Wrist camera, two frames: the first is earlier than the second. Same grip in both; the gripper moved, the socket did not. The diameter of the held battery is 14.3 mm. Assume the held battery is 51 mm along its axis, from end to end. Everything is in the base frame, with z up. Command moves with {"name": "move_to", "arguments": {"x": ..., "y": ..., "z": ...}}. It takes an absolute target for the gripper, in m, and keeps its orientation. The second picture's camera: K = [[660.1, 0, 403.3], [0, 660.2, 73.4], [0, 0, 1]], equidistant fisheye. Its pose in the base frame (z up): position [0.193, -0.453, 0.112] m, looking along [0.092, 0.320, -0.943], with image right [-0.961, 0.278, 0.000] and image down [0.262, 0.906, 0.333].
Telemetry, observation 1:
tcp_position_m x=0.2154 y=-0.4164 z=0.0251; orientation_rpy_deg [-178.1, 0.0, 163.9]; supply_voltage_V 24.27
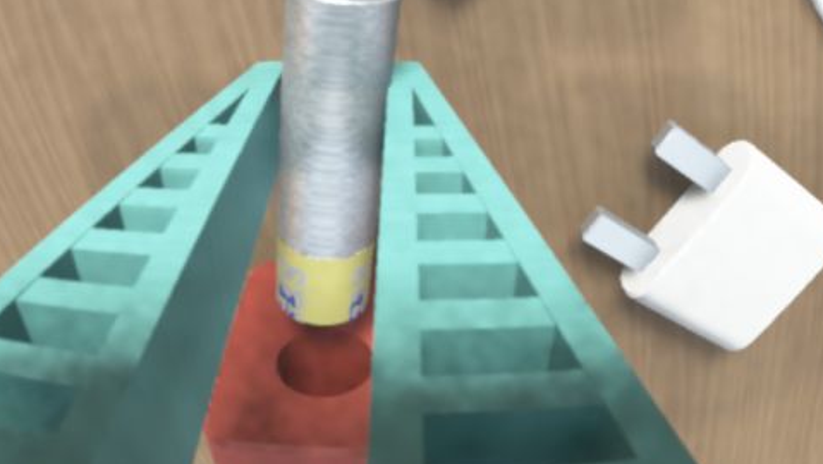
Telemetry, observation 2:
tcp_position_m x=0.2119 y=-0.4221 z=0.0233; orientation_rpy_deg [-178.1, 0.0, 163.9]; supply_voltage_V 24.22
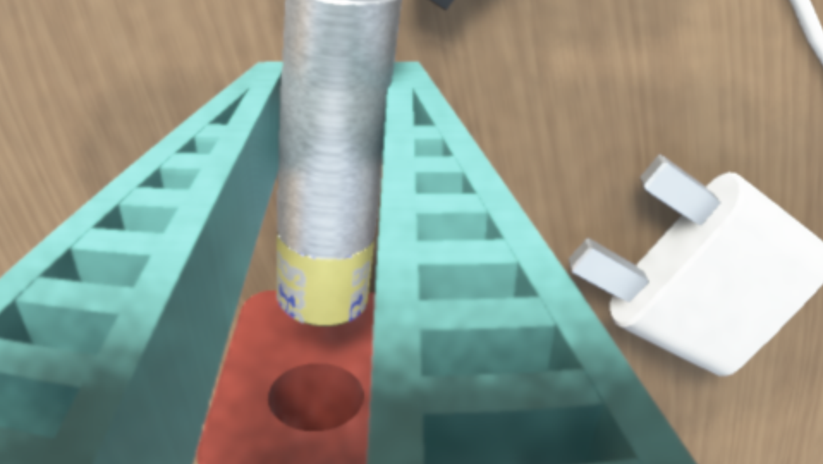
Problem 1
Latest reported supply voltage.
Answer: 24.22 V

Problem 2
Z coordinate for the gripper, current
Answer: 0.0233 m
